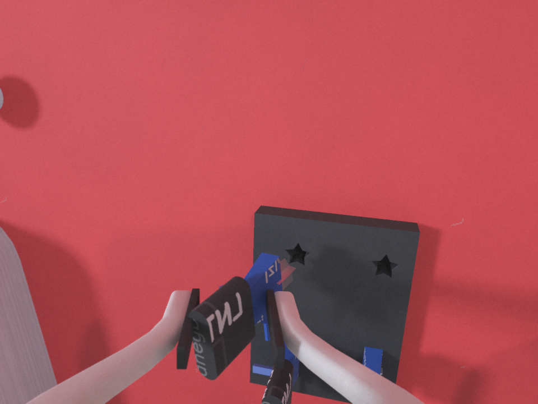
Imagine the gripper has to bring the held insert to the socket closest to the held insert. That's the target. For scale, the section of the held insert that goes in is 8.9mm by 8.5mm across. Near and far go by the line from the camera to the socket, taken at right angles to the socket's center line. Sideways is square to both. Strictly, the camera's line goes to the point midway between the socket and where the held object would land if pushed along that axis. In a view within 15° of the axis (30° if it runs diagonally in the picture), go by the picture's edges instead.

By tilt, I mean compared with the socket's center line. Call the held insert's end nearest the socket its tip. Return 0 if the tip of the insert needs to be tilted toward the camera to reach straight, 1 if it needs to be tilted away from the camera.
1

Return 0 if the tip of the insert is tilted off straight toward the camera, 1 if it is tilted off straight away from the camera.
0

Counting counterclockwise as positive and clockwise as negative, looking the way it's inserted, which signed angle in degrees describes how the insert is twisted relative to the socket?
5°

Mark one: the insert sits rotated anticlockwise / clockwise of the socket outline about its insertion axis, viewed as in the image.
anticlockwise

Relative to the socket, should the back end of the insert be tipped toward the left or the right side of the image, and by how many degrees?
Toward the right side, 16 degrees

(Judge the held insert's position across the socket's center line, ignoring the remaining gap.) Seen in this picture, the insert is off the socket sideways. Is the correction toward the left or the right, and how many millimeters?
Toward the right, 2.0 mm

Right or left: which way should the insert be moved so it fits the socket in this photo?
right

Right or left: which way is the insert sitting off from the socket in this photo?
left
